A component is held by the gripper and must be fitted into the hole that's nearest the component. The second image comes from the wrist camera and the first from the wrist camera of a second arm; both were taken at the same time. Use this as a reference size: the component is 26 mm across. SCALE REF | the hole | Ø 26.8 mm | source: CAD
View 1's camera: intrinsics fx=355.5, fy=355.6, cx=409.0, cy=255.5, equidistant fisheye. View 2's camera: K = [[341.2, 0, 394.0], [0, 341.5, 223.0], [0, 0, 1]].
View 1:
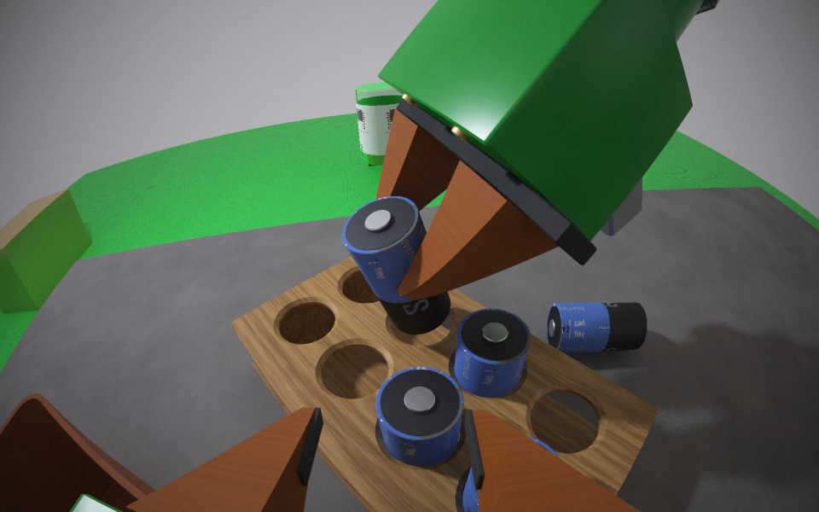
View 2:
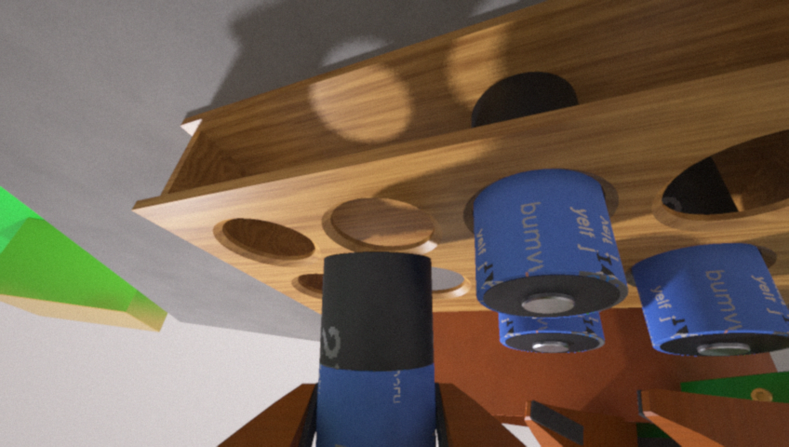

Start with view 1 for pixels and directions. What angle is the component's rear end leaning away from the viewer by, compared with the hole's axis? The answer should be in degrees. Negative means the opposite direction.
-12
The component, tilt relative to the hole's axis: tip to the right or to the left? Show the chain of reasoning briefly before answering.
Tip at (420, 307)
50 mm back along its center line: (379, 222)
If it were straight, that would be at (417, 199)
The difference has a component of 37.5 px to the left
At about 3.07 px/mm, that's 37.5 / 3.07 = 12.2 mm
Its rear end leans asin(12.2 / 50) = 14° that way, so its tip points to the right
Answer: Right
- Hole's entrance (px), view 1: (421, 320)
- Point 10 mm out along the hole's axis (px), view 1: (420, 303)
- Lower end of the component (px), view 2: (378, 258)
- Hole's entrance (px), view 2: (381, 232)
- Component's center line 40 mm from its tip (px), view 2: (376, 441)
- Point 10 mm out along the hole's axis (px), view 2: (377, 268)
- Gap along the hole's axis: 7.3 mm
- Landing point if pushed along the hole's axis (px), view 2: (381, 232)
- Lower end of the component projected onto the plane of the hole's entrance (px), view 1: (420, 319)
